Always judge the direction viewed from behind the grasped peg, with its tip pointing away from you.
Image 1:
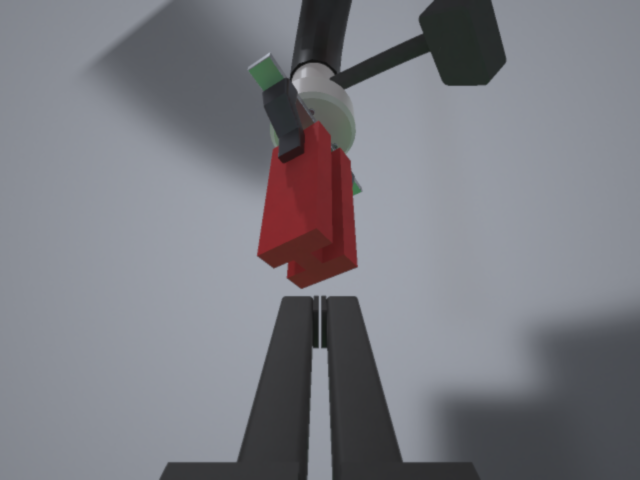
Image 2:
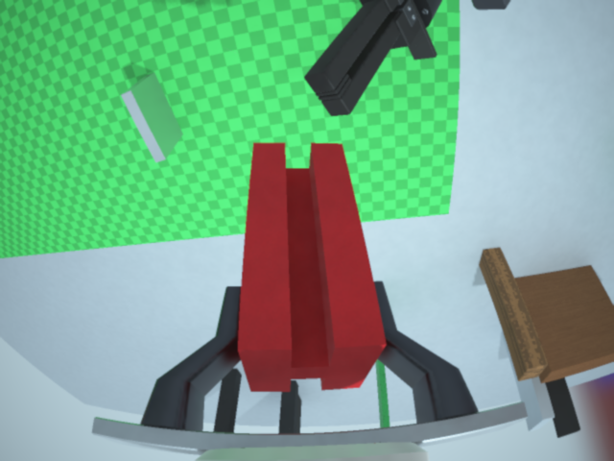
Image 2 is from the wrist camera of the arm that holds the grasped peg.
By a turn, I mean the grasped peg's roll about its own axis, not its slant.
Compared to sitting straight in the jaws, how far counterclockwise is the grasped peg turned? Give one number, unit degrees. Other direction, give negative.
-4
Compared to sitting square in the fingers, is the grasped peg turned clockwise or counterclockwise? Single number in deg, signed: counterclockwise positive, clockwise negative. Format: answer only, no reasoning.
-4
